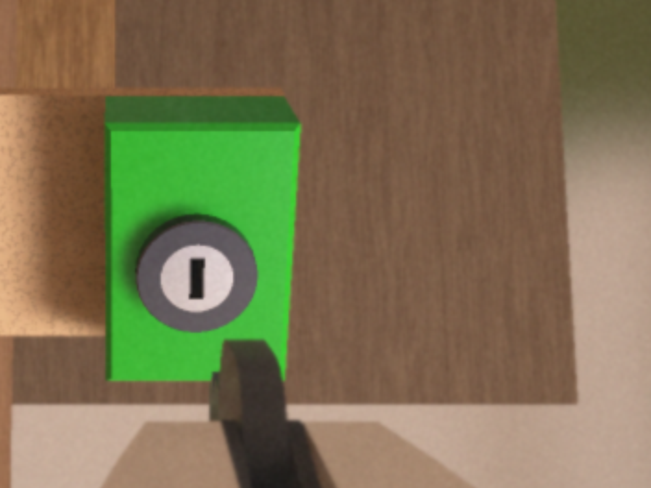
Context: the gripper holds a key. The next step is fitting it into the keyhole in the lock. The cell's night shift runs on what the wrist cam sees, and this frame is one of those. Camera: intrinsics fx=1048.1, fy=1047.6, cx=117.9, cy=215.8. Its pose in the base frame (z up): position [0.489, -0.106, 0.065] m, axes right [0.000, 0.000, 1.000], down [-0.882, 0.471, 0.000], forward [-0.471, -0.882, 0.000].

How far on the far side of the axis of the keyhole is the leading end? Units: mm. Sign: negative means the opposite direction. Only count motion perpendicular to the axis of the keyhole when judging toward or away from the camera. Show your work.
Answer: Leading end at [219, 393], keyhole at [196, 278]
Gap along the axis ≈ 86.6 mm
Pushed straight in, it lands at [179, 170]
Its miss has a component of 109.6 px towards the camera
Scale that way ≈ 4.65 px/mm
Offset = 109.6 / 4.65 = 23.6 mm
Answer: -23.6

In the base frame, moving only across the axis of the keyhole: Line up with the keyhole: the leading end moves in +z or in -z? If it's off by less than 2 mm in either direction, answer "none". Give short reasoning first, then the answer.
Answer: Move right ≈ -0.3 mm, along [0.18, -0.02, 0.98]
Move away from the camera ≈ 23.6 mm, along [-0.97, 0.13, 0.18]
z: -0.3 × 0.98 + 23.6 × 0.18 = 4.0 mm
Answer: +z

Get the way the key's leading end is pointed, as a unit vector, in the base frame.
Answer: [-0.41, -0.91, 0.01]

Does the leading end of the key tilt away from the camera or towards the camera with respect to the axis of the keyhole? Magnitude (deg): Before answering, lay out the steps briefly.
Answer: If it were straight, the key would be seen about 30° from end-on
It's seen about 14° from end-on
Its rear end leans 30 - 14 = 16° towards the camera, so its leading end points away from the camera
Answer: away, 16°

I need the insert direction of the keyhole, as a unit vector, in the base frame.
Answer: [-0.13, -0.99, 0.00]

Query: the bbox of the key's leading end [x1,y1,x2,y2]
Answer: [208, 382, 230, 404]

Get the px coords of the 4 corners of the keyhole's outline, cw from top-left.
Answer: [190, 257], [205, 257], [203, 299], [188, 299]

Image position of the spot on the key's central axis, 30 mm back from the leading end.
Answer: [247, 472]

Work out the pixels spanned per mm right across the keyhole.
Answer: 4.9
